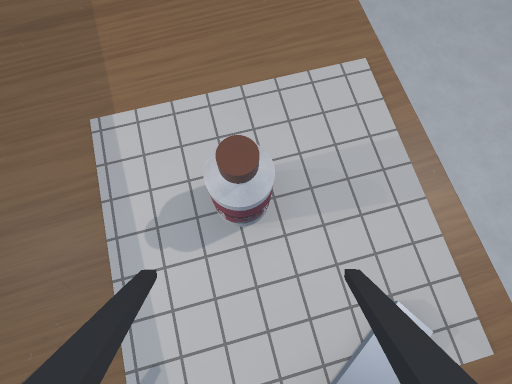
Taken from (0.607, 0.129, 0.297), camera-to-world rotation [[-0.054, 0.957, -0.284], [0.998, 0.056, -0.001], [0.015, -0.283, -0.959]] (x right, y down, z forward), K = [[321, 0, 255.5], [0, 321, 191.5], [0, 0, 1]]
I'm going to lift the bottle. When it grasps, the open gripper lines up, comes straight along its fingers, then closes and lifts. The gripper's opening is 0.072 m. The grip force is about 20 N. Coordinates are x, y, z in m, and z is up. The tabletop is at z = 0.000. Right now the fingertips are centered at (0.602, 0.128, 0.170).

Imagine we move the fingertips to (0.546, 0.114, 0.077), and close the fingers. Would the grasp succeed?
No.
